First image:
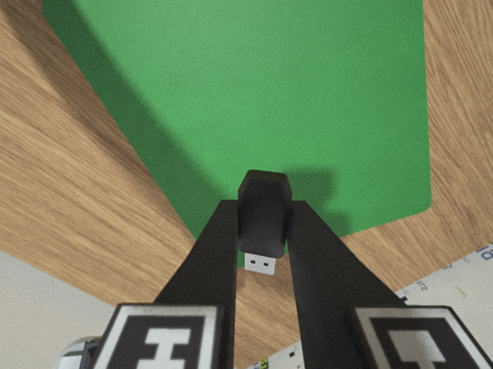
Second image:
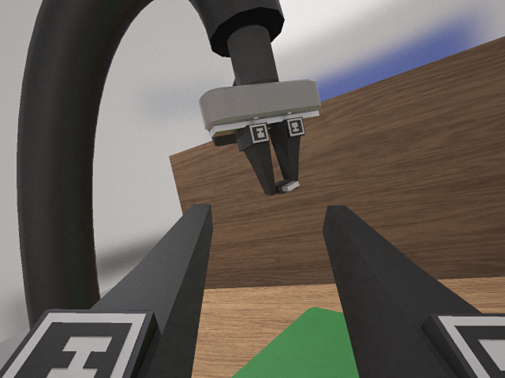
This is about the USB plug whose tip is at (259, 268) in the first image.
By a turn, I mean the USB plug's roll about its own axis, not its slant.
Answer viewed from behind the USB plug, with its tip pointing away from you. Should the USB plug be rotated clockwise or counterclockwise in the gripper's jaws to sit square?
counterclockwise
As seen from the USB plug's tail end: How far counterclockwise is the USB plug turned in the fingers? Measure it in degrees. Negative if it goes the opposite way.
-13
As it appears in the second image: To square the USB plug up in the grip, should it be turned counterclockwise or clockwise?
clockwise
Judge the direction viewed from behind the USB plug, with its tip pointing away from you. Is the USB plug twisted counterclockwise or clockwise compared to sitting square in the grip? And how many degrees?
13° clockwise
